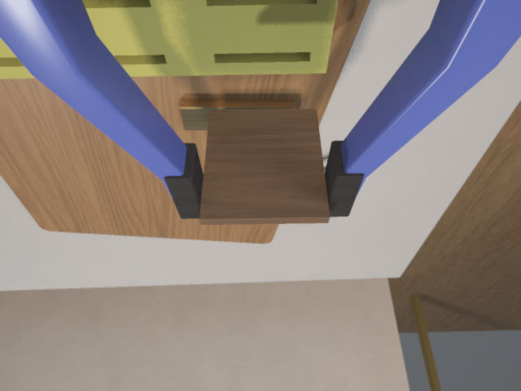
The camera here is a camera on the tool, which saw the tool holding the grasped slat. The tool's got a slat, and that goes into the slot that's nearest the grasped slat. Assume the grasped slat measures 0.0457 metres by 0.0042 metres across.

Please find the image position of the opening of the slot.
(262, 57)
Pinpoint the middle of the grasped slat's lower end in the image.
(263, 112)
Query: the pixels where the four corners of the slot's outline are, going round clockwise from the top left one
(213, 53), (311, 52), (310, 61), (214, 63)
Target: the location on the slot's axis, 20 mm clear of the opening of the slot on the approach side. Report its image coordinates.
(262, 85)
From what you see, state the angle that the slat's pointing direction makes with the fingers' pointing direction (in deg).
90.0°
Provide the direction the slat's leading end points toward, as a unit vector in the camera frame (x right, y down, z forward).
[-0.01, -0.84, 0.54]
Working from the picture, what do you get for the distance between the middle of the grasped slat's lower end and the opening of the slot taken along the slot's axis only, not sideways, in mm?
37.3 mm
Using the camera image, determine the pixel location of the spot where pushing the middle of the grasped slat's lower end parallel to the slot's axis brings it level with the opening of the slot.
(262, 57)
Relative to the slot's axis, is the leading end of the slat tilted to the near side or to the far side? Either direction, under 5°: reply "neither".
neither
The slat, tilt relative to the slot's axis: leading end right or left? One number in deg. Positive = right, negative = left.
0.0
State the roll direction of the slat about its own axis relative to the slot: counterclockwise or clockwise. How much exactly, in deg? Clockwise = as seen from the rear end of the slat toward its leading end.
0.0°
